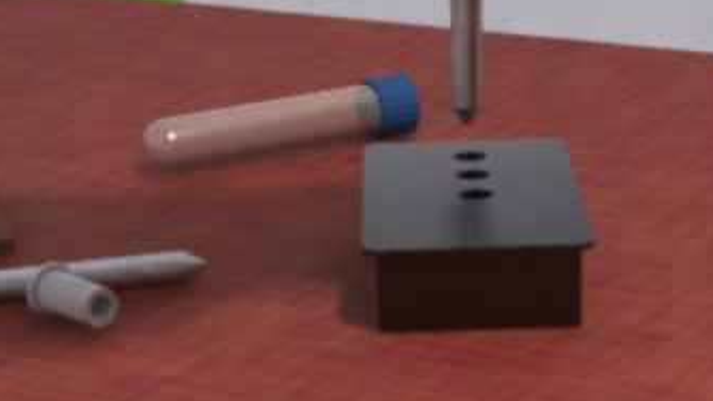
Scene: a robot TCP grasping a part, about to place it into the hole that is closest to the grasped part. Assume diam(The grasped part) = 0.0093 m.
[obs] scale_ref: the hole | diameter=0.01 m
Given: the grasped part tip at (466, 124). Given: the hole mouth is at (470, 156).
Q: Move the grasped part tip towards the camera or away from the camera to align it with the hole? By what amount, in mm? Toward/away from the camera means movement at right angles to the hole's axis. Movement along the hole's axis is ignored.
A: Can't tell exactly from this view: probably between 6 mm towards and 4 mm away. I'd look again from closer, or from another side.

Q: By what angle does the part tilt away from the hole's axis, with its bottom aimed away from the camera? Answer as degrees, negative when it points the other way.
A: -2.4

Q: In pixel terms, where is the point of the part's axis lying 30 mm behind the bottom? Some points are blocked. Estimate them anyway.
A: (466, 21)

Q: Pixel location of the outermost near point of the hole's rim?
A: (470, 161)

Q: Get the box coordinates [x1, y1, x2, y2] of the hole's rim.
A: [453, 151, 486, 161]

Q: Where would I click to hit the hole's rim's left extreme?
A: (453, 156)

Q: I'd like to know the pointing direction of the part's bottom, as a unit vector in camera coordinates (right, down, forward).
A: [0.01, 0.93, 0.37]

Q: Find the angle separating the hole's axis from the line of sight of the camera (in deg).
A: 74.1 degrees

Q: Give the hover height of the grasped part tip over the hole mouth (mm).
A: 10 mm
